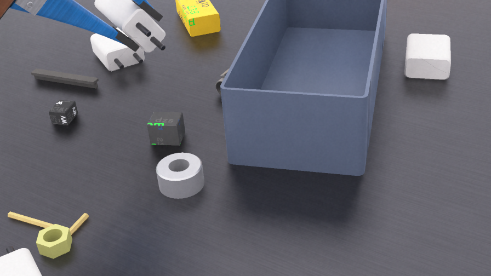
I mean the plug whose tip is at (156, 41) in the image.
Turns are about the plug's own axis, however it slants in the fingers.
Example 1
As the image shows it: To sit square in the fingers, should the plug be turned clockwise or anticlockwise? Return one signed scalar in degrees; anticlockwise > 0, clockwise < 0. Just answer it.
6
